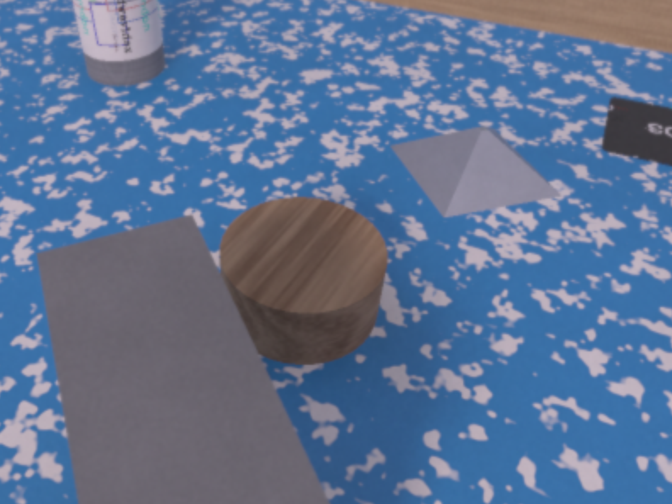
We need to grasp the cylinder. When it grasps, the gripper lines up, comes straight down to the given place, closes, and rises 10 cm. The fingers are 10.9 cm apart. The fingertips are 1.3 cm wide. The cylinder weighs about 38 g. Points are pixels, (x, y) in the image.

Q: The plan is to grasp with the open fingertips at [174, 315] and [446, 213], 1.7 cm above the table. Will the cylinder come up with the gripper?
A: Yes.
